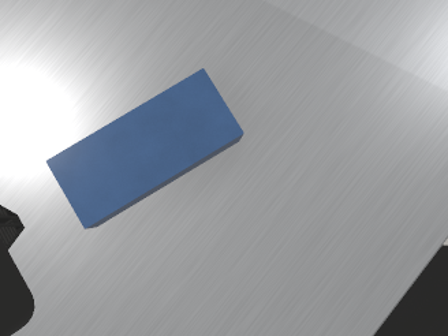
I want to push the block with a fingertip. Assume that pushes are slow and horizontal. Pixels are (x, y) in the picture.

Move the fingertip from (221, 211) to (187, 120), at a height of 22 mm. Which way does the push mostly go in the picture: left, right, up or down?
up

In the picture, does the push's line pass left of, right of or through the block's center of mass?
Right of it

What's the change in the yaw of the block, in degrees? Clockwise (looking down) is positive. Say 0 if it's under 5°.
-32
